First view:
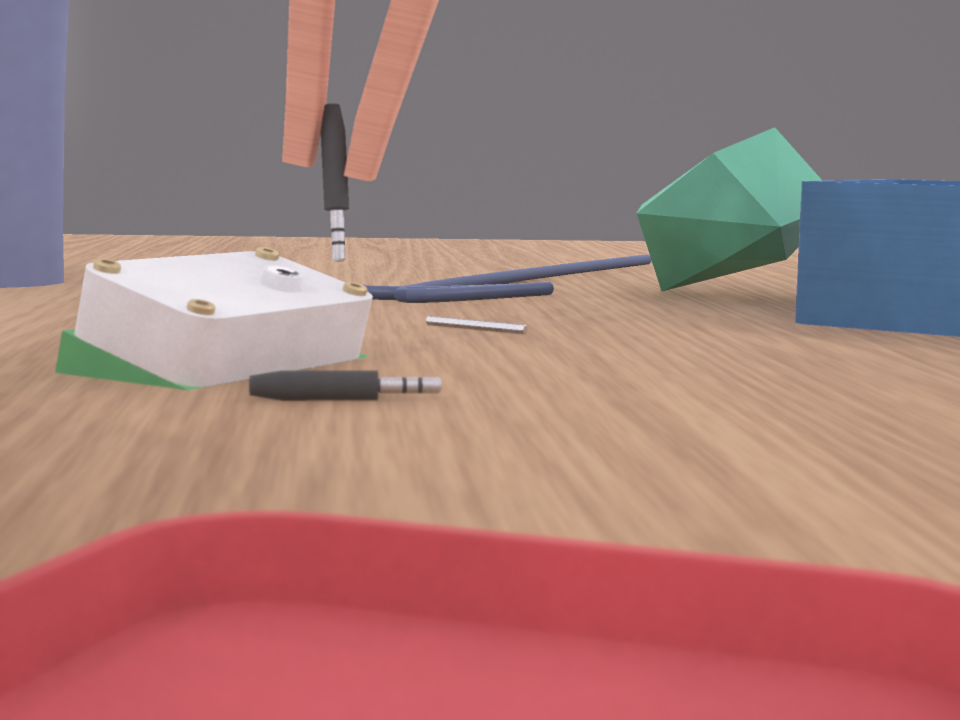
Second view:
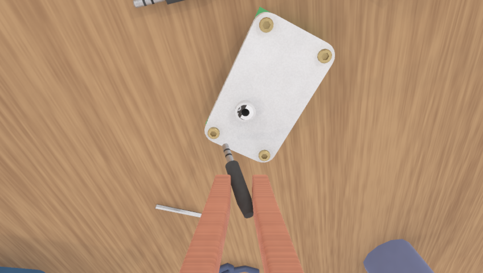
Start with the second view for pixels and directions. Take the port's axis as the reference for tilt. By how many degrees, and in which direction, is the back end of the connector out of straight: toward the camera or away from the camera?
17°, away from the camera
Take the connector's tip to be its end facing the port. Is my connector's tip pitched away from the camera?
No.
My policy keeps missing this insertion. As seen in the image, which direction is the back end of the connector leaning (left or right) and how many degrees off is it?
Right, 20 degrees
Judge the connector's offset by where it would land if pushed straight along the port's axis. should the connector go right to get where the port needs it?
yes
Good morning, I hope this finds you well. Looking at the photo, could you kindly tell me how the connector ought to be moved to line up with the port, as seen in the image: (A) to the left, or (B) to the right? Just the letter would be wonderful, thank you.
B
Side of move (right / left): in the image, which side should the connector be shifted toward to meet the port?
Right
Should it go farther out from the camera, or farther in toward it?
Farther in toward the camera, 18.6 mm.
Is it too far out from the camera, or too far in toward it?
Too far out from the camera, 18.6 mm.
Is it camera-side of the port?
No.
